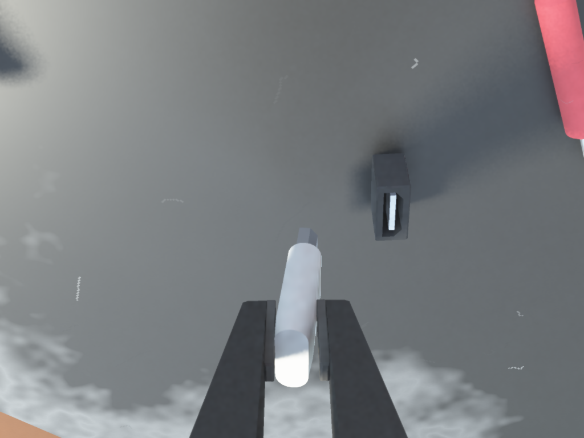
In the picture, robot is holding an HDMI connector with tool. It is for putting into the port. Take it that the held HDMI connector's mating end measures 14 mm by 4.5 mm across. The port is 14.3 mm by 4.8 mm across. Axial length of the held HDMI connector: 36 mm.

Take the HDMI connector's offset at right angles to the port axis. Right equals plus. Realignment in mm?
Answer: 21.6 mm
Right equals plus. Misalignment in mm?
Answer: -21.6 mm
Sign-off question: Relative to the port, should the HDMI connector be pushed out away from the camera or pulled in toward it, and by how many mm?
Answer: In toward the camera, 5.7 mm
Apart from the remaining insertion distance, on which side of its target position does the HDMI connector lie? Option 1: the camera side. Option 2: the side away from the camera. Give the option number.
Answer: 2
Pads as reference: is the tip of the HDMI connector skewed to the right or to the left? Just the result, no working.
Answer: Right
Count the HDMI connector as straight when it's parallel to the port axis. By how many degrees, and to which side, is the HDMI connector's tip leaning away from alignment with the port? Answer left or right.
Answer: 6 degrees, right
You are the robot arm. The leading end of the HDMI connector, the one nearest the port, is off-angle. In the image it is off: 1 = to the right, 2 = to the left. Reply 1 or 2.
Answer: 1
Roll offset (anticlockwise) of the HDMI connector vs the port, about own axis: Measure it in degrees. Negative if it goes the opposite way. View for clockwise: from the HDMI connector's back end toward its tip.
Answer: -3
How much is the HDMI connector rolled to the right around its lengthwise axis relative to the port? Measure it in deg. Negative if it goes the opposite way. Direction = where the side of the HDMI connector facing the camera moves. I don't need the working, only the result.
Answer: 3
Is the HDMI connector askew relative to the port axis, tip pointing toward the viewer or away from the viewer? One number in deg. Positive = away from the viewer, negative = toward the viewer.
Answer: 6
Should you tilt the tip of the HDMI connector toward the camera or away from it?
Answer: toward
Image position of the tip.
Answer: [308, 249]
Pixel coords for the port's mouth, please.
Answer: [392, 215]
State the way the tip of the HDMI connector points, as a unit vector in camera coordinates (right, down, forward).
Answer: [0.12, -0.59, 0.80]
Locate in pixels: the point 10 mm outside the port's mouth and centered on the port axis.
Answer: [397, 243]
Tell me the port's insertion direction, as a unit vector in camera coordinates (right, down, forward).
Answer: [0.00, -0.66, 0.75]
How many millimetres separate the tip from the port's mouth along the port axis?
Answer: 3.7 mm
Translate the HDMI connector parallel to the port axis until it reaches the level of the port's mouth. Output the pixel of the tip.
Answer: [308, 239]
